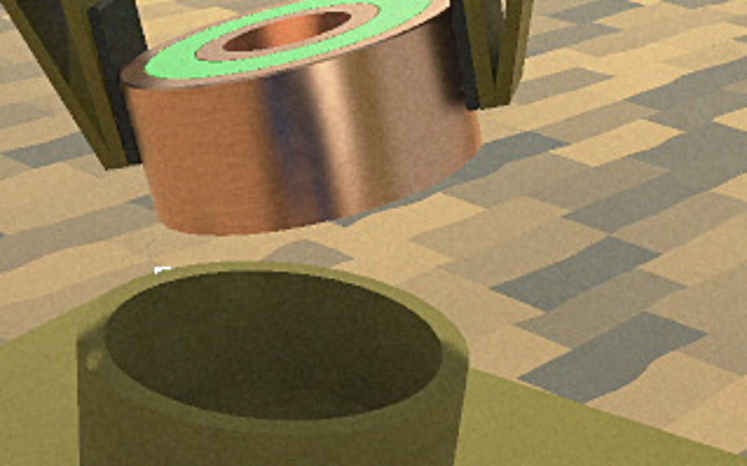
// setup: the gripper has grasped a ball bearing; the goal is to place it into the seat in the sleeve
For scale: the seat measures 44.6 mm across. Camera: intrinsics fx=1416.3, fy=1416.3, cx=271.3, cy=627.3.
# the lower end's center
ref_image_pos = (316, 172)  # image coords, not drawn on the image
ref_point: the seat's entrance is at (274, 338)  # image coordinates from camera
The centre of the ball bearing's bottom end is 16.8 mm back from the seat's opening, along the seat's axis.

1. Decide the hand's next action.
Tilt the ball bearing's rear end 16° right and 3° towards the camera, pivoting on its lower end. Move the ball bearing 4.0 mm left and 16.0 mm towards the camera. Then guide it straight in.
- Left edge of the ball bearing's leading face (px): (157, 207)
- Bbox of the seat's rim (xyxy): [103, 270, 442, 420]
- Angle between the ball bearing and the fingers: 0°
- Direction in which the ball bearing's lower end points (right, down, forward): [0.22, 0.82, 0.53]
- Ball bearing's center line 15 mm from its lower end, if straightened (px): (325, 55)
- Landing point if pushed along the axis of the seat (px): (306, 290)
